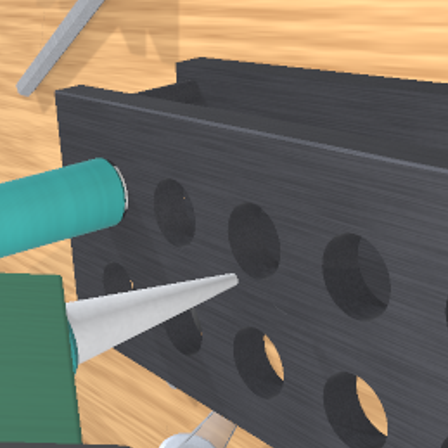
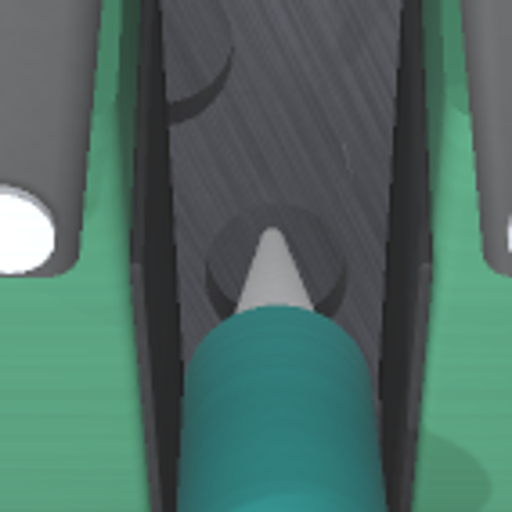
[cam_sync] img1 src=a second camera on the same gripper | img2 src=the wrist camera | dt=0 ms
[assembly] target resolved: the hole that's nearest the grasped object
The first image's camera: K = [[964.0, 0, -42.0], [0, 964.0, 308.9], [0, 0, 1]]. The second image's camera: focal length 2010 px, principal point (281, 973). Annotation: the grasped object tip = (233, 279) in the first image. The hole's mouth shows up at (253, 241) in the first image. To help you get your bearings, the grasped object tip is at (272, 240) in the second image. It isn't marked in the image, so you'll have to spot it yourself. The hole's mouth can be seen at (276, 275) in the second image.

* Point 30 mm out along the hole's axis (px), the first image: (80, 294)
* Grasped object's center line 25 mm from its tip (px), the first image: (82, 329)
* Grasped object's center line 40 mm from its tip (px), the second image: (279, 464)
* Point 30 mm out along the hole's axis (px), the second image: (275, 429)
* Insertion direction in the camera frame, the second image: [0.00, -0.64, 0.77]
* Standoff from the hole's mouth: 7.8 mm
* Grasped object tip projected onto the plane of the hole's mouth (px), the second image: (272, 205)
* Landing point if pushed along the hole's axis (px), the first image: (277, 265)
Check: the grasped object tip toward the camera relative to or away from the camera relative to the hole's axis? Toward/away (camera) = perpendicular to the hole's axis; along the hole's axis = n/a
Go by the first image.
Toward
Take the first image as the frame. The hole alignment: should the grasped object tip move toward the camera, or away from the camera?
Away
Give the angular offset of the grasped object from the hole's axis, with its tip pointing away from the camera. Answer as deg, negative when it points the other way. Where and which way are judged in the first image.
-1
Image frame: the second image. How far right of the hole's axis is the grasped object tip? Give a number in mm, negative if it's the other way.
-0.4
